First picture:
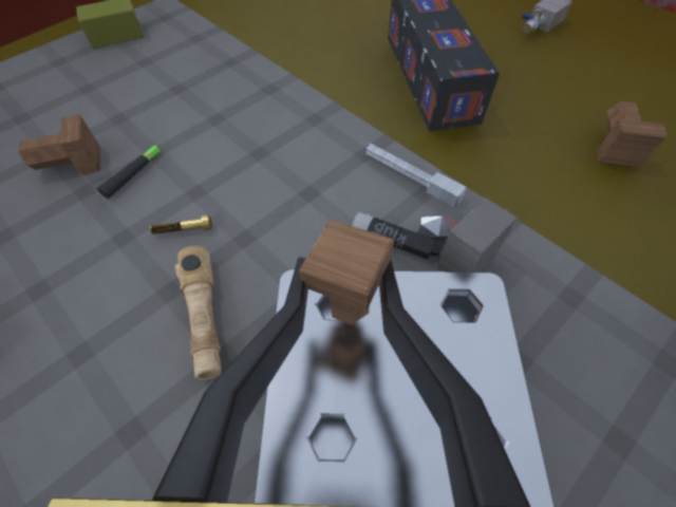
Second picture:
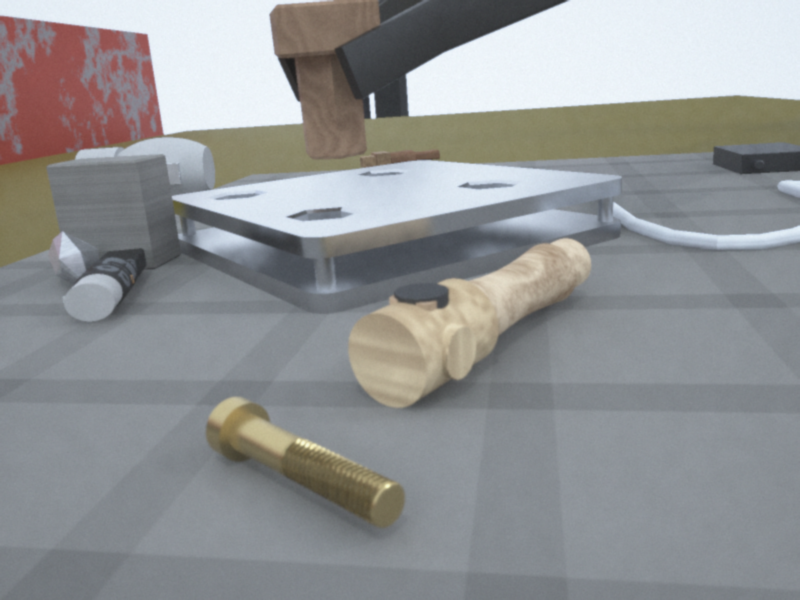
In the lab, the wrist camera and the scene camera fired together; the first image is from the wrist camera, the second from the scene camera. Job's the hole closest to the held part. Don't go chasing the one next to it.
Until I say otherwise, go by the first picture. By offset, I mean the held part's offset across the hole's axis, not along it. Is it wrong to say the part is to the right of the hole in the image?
No
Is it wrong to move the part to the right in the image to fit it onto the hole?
Yes
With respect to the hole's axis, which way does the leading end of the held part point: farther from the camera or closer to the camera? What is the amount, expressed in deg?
Closer, 2°
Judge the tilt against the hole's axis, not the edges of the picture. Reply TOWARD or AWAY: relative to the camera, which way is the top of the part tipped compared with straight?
AWAY
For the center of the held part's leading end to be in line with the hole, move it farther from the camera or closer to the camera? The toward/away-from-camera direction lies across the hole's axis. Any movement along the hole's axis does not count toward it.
Farther
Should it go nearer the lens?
No
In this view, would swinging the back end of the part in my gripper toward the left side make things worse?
Yes
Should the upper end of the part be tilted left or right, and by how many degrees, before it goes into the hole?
Right, 2 degrees
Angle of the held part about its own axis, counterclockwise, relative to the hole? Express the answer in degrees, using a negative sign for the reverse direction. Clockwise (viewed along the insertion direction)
-23
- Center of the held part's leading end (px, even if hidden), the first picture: (349, 307)
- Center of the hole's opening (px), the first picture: (335, 303)
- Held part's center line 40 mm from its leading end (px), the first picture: (347, 255)
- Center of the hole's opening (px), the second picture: (323, 213)
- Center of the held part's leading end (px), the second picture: (336, 155)
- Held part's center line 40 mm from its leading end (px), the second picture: (321, 9)
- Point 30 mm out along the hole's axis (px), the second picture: (312, 106)
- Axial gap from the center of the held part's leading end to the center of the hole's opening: 15.3 mm
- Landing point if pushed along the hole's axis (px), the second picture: (341, 206)
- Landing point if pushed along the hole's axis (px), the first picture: (348, 321)
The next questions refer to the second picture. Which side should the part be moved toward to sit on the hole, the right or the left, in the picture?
left
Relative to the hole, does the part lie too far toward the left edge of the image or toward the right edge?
It lies too far toward the right edge.
